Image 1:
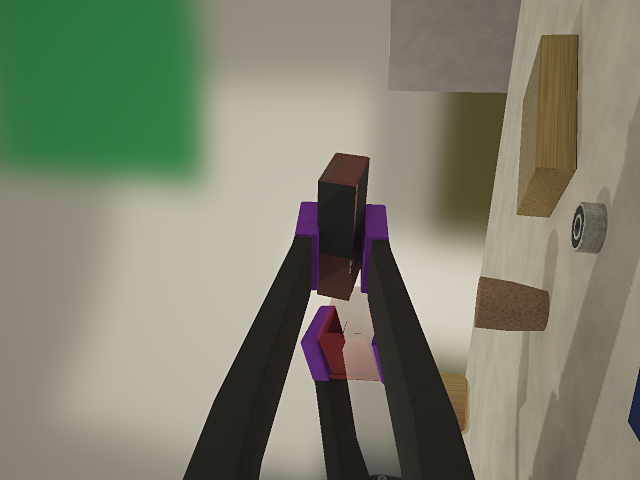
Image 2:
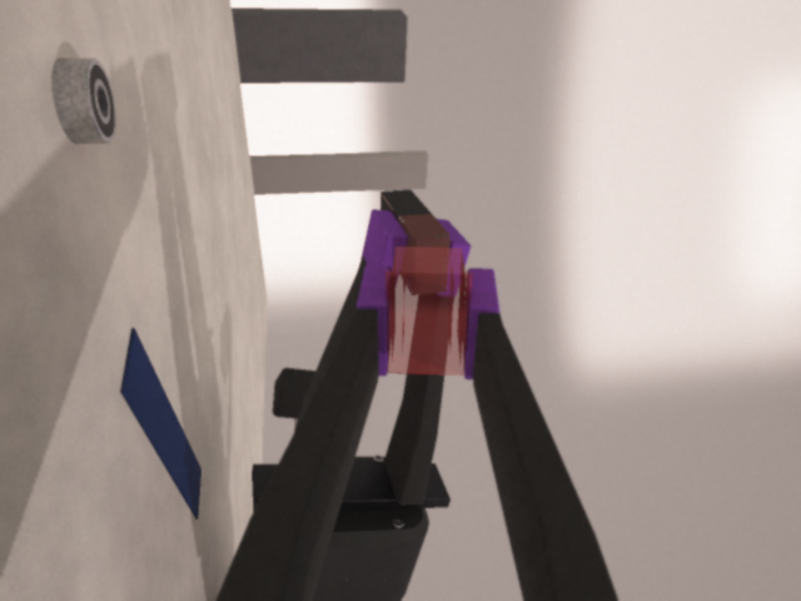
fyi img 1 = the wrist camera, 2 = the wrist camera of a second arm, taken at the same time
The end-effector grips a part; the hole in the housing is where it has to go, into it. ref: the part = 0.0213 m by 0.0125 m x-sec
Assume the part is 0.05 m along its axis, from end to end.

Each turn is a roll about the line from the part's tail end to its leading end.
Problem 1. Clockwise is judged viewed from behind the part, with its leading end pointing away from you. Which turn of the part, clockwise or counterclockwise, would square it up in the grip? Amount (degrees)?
counterclockwise, 13°

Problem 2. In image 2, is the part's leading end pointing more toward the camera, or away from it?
toward

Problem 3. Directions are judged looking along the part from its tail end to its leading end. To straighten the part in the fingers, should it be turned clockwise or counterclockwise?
counterclockwise
